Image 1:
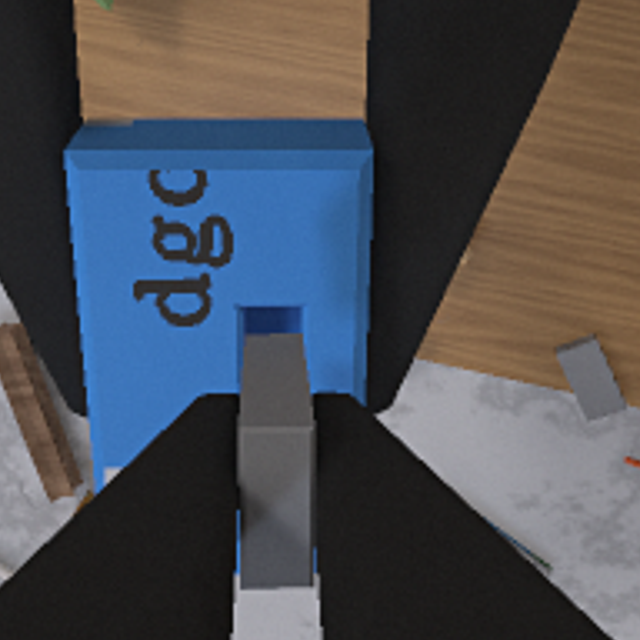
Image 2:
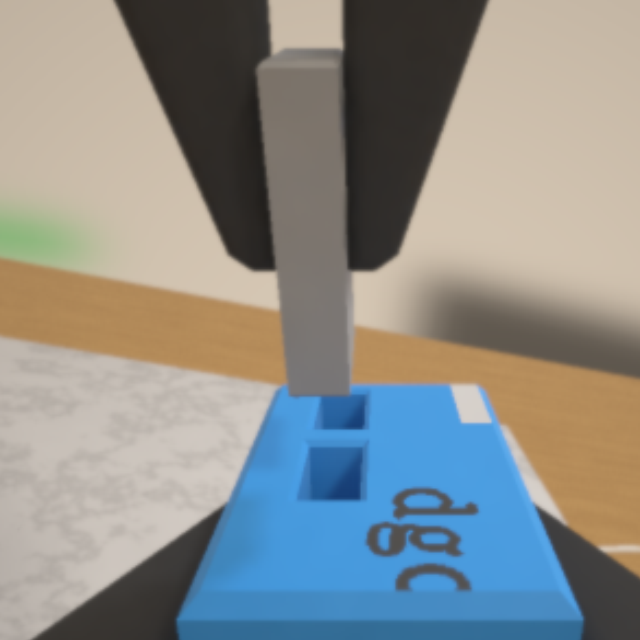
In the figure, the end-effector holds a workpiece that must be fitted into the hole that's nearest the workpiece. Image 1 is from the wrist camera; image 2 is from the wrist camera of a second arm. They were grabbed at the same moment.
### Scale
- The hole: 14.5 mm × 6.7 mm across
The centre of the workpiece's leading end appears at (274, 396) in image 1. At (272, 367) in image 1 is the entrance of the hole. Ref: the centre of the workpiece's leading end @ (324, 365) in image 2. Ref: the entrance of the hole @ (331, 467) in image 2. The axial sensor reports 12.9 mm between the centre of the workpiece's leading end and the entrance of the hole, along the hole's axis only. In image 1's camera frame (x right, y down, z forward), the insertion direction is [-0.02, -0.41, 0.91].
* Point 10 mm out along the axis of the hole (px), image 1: (272, 410)
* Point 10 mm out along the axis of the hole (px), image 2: (329, 383)
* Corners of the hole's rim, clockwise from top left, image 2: (308, 441), (362, 441), (359, 497), (295, 497)
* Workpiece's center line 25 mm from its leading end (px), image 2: (307, 88)
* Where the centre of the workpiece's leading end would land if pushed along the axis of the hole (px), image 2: (328, 479)
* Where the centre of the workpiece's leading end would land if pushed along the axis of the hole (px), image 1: (274, 342)

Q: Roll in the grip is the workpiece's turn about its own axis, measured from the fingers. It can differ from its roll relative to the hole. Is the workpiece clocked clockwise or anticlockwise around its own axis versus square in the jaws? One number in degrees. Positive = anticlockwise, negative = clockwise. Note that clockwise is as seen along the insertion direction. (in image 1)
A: 0

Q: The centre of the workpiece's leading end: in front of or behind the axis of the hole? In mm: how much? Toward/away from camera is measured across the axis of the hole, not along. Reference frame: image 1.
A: In front, 3.2 mm

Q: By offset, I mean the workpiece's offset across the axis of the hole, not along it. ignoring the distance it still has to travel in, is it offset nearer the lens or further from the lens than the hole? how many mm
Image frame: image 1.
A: nearer the lens, 3.2 mm

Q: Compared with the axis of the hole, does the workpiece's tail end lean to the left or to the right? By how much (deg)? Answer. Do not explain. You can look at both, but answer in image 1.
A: 0 degrees

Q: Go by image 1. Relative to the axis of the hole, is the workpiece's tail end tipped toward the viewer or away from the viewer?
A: Toward

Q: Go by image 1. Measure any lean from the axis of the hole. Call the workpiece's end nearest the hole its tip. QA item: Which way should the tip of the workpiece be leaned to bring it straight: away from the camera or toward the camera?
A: The tip should be leaned 10° toward the camera.
